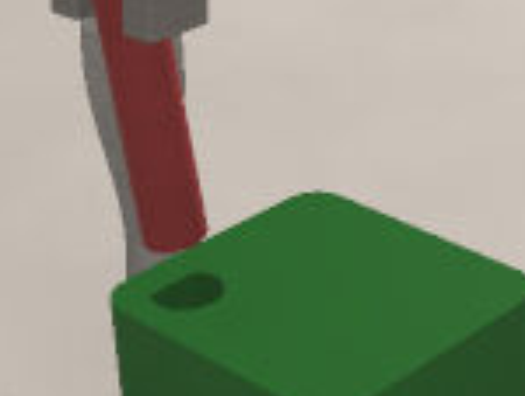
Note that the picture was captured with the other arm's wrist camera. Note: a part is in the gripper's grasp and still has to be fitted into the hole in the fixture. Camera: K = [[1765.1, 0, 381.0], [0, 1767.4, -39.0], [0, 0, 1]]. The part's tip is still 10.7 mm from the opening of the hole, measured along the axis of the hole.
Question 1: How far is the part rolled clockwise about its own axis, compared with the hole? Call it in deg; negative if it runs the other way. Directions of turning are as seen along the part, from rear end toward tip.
-6
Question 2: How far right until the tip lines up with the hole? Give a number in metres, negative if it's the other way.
0.0013
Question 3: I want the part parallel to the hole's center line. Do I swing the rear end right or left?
Right
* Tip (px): [174, 234]
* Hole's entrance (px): [187, 290]
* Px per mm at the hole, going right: 5.5
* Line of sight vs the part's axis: 60 deg
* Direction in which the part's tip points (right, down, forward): [0.13, 0.92, 0.38]
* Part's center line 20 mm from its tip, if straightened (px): [165, 135]
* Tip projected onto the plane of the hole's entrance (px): [179, 286]
